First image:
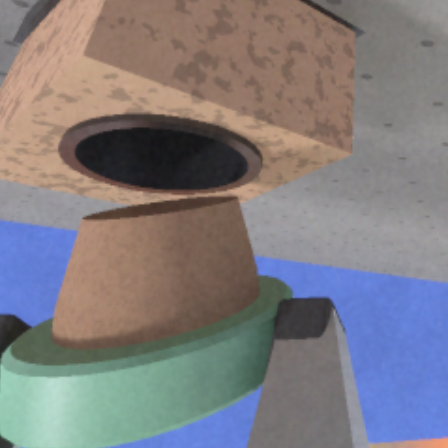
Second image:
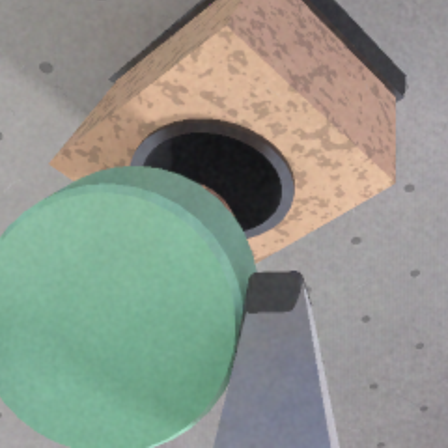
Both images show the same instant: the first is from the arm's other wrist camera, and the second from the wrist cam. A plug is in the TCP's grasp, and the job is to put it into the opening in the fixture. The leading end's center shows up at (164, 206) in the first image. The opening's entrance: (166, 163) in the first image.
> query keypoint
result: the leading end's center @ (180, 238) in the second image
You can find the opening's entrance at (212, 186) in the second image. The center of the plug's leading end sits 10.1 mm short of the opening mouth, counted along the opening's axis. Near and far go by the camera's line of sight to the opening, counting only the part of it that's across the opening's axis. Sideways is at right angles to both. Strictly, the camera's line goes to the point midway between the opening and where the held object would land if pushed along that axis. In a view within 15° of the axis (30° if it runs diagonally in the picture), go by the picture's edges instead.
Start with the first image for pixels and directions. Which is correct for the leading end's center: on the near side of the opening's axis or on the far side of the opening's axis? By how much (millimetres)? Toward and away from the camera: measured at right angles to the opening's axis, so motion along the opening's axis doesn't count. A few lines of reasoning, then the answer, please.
The first image: leading end at (164, 206), opening at (166, 163)
The second image: leading end at (180, 238), opening at (212, 186)
Let g be the gap along the axis, d the offset away from the first image's camera, and s the offset to the right in the first image
s ≈ 1.6 mm
In the first image it looks 7.3 mm out along the axis: 0.93 g + 0.36 d = 7.3
In the second image it looks 11.2 mm out along the axis: 0.76 g - 0.65 d - 0.04 s = 11.2
Solving: g = 10.0 mm, d = -5.6 mm
Final answer: 5.6 mm to the near side

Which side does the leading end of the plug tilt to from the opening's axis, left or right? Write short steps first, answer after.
Leading end at (164, 206)
20 mm back along its center line: (163, 329)
If it were straight, that would be at (132, 337)
The difference has a component of 30.7 px right
At about 6.83 px/mm, that's 30.7 / 6.83 = 4.5 mm
Its back end leans asin(4.5 / 20) = 13° that way, so its leading end points left
Final answer: Left

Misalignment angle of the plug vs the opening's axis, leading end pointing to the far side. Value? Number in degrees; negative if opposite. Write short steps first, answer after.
If it were straight, the plug would be seen about 73° from end-on
It's seen about 95° from end-on
Its back end leans 95 - 73 = 22° to the far side, so its leading end points to the near side
Final answer: -22

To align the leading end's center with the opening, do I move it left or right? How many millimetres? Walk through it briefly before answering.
Leading end at (164, 206), opening at (166, 163)
Gap along the axis ≈ 10.1 mm
Pushed straight in, it lands at (177, 152)
Its miss has a component of 9.1 px right
Scale that way ≈ 5.68 px/mm
Offset = 9.1 / 5.68 = 1.6 mm
Final answer: 1.6 mm left
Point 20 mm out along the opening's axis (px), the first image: (137, 274)
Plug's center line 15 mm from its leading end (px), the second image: (144, 279)
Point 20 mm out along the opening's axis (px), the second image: (178, 269)
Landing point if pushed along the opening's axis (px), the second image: (197, 199)

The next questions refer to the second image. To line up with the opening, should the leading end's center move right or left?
Right

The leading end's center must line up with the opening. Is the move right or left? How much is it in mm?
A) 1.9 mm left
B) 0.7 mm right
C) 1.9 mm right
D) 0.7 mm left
C
